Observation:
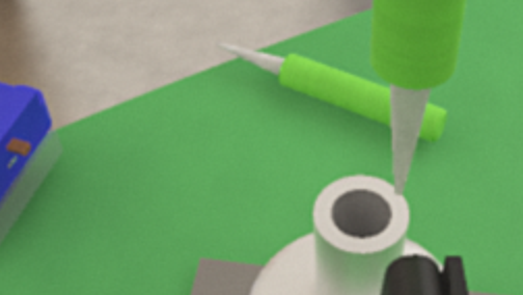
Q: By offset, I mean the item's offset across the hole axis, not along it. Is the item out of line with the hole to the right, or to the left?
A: right
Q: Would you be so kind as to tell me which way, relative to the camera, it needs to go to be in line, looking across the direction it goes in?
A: Away from the camera
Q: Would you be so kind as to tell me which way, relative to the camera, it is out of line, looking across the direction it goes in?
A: Toward the camera
